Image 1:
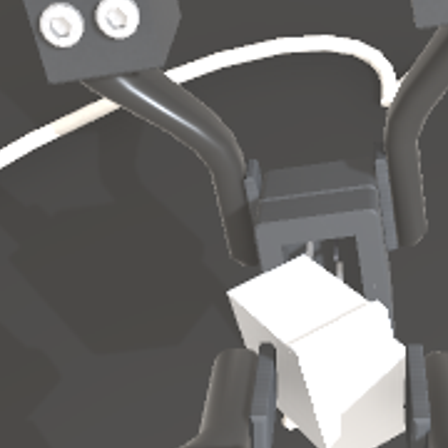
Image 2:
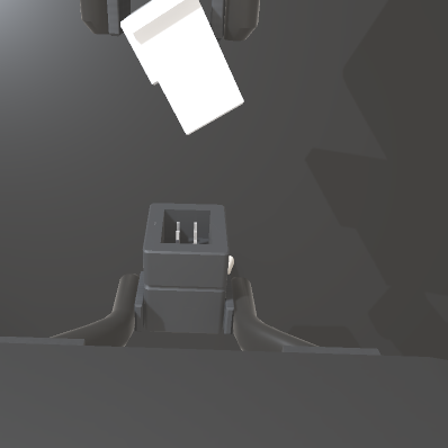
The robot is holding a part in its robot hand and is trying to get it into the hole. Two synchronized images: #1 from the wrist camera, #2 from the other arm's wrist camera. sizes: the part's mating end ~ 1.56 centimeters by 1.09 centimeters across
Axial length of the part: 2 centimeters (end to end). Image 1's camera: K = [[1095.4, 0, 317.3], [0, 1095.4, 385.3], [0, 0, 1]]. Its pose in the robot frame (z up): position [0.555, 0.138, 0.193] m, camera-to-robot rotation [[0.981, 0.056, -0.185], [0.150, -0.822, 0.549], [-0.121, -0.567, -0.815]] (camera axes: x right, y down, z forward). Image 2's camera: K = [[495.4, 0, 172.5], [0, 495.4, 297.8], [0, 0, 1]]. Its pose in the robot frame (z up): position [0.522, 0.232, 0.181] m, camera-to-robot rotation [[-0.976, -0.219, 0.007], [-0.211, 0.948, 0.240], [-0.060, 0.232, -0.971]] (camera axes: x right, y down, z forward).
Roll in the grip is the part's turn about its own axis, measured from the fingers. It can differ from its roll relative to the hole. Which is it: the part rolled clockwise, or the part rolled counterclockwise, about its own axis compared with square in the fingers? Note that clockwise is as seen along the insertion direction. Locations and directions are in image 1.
Counterclockwise
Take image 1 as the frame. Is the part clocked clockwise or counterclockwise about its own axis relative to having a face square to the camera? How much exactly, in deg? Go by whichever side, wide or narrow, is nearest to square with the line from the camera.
Clockwise, 26 deg
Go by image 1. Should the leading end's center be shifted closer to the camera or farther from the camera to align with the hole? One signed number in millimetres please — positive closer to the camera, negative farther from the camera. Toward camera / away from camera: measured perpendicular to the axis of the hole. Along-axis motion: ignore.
-9
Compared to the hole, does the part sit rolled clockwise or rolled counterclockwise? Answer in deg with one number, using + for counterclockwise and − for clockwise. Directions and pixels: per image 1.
6
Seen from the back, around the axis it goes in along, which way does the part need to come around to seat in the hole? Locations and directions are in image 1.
Clockwise
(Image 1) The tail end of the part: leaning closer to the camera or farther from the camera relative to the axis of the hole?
Closer
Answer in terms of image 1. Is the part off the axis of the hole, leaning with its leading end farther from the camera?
Yes
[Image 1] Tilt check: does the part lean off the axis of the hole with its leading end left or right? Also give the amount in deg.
Left, 29 deg
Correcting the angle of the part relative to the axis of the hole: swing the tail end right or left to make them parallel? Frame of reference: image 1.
Left
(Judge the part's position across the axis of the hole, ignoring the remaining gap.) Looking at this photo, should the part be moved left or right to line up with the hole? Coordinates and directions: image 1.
It should be moved right.
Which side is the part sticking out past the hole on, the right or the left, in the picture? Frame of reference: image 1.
left
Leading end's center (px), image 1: (281,323)
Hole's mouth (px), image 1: (326,288)
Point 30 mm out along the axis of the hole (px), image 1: (321,390)
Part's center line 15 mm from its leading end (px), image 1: (338,373)
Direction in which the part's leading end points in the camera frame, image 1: [-0.47, -0.43, 0.77]
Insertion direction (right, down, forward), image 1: [0.03, -0.52, 0.85]
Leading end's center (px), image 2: (210,110)
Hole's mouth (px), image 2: (186,225)
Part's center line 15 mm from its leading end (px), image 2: (170,28)
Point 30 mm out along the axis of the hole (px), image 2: (190,91)
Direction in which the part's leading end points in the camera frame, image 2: [0.48, 0.73, 0.48]
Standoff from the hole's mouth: 30 mm
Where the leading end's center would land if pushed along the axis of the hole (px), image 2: (202,249)
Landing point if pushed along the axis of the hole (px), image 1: (292,230)
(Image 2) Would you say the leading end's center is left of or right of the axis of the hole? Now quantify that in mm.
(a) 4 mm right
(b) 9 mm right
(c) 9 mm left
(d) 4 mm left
a
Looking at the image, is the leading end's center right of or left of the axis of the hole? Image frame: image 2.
Right
